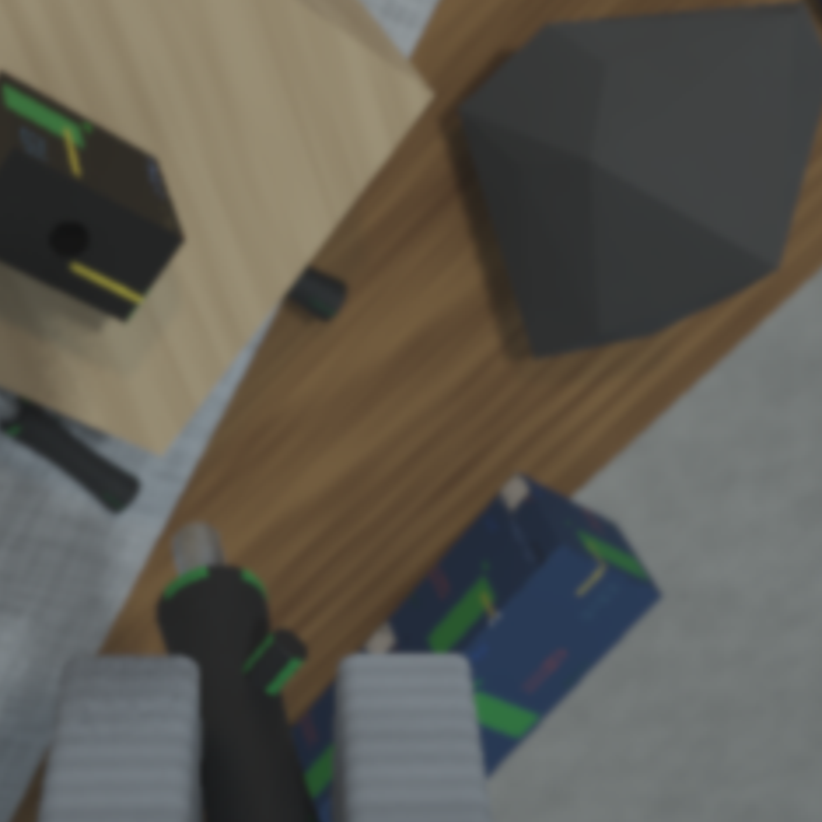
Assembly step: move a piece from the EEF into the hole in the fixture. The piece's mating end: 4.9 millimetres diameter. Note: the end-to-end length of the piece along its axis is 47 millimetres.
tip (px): (195, 540)
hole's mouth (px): (69, 239)
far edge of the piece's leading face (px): (199, 558)
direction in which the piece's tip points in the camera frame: [-0.25, -0.56, 0.79]
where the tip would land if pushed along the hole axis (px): (113, 235)
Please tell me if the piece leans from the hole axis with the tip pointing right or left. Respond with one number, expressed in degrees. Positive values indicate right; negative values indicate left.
1.2
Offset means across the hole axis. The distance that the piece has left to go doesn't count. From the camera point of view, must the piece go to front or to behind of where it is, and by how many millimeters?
To front, 1 mm
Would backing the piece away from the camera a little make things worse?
Yes
